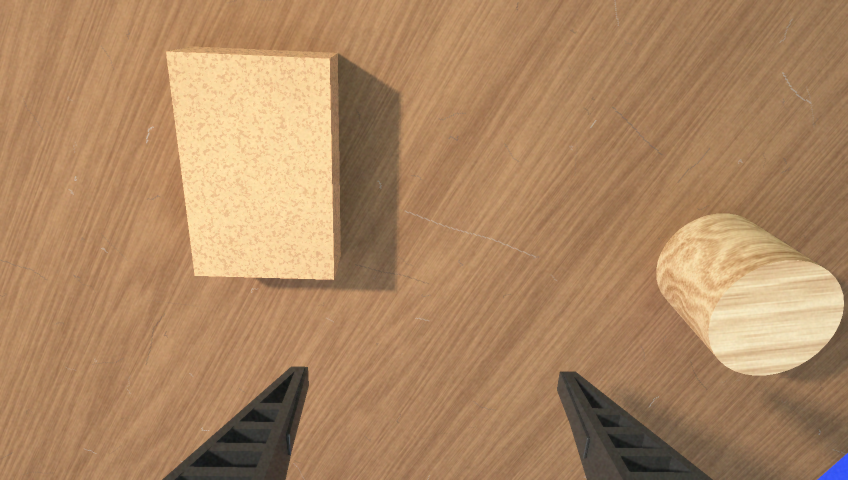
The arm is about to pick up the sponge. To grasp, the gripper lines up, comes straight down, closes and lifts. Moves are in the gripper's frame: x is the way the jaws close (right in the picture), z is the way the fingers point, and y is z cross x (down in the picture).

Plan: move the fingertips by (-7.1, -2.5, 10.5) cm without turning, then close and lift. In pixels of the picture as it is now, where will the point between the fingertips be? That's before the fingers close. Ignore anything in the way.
(260, 173)

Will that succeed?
Yes

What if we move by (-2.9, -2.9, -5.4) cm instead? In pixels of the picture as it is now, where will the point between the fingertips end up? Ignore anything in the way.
(282, 435)

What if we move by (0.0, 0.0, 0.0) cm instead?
(434, 377)

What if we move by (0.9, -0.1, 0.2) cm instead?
(466, 372)

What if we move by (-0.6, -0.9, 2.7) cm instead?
(414, 301)

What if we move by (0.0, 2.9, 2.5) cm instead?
(427, 403)

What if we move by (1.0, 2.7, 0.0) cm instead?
(463, 455)
